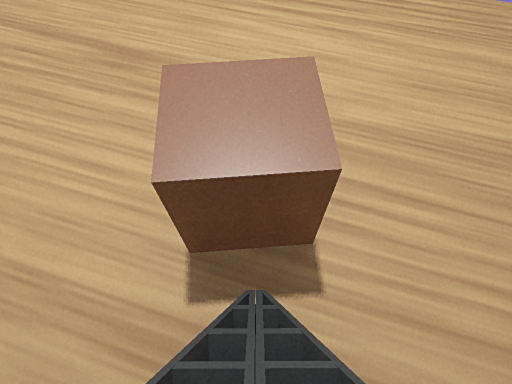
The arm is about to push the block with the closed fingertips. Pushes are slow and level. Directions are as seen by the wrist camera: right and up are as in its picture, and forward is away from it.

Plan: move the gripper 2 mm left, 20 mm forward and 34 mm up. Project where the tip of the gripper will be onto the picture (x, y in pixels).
(251, 203)

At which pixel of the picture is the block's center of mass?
(245, 164)

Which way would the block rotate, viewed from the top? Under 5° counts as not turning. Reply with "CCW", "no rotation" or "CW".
no rotation
